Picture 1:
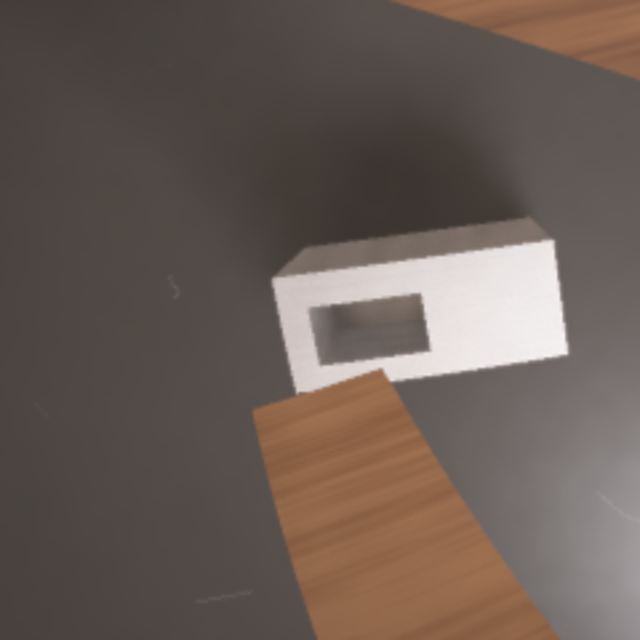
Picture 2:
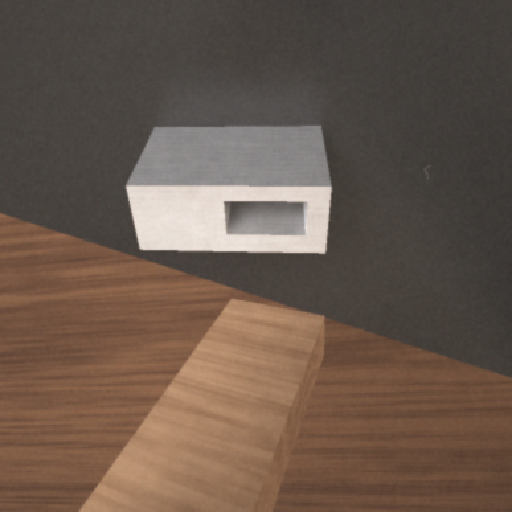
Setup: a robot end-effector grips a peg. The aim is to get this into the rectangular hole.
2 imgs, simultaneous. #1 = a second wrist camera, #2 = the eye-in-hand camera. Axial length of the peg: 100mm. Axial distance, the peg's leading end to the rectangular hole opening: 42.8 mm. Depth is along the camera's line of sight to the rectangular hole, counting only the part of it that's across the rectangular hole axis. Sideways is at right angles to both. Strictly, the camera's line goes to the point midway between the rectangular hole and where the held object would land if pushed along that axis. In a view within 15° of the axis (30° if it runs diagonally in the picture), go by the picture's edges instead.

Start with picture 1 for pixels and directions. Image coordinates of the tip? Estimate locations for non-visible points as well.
(325, 412)
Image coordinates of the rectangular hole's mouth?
(369, 330)
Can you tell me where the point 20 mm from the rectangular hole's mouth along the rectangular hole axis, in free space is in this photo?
(360, 358)
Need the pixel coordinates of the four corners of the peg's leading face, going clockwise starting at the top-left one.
(256, 410), (378, 369), (391, 413), (275, 454)
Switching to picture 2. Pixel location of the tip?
(277, 323)
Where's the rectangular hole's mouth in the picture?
(265, 218)
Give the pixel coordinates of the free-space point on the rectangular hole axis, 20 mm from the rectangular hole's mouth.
(263, 262)
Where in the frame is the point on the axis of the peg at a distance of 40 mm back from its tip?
(204, 467)
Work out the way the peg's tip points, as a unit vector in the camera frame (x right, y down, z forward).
[0.39, -0.35, 0.85]
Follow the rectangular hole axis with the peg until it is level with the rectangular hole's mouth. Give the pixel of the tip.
(277, 215)
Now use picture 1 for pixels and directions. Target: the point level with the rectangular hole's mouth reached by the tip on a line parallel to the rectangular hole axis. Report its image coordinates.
(353, 338)
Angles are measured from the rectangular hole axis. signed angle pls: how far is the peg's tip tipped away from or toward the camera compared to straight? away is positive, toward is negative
-3°
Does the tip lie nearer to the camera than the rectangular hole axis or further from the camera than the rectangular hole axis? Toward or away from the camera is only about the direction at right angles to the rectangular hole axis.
further
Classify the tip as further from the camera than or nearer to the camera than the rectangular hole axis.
further
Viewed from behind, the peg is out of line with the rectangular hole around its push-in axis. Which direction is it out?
Counterclockwise
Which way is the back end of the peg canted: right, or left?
It's canted right.
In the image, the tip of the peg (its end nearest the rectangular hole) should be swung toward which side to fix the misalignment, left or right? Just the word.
right
